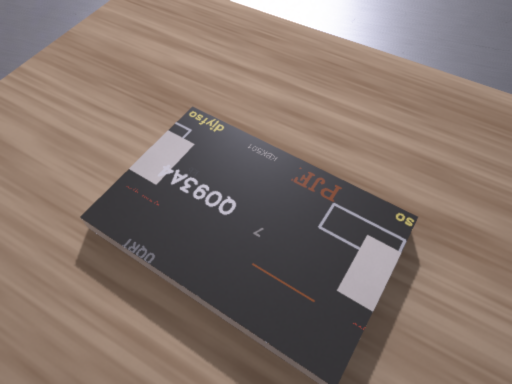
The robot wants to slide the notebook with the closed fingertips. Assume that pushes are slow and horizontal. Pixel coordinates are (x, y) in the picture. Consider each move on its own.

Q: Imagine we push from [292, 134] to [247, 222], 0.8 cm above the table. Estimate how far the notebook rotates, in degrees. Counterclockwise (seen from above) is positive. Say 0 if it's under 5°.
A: 0

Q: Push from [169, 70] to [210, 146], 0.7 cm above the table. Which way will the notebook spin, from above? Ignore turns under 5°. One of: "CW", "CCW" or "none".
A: none

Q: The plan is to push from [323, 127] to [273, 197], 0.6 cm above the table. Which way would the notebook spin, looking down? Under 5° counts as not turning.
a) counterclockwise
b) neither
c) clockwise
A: b

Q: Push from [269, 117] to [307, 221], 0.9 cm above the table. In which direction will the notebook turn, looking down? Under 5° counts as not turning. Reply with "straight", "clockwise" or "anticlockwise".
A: clockwise

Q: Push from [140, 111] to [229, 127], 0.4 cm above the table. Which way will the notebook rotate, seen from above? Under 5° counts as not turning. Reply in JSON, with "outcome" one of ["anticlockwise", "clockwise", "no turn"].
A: {"outcome": "clockwise"}

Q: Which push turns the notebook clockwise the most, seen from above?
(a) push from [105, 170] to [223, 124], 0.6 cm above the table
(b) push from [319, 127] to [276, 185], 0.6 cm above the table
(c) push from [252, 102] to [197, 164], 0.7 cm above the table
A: (a)

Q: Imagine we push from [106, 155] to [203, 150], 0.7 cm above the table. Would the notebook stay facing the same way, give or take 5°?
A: No.

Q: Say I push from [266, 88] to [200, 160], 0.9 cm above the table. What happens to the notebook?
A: It slides, and turns counterclockwise by about 15° (seen from above).

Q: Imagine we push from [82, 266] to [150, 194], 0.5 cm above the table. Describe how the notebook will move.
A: It slides, and turns clockwise by about 20° (seen from above).
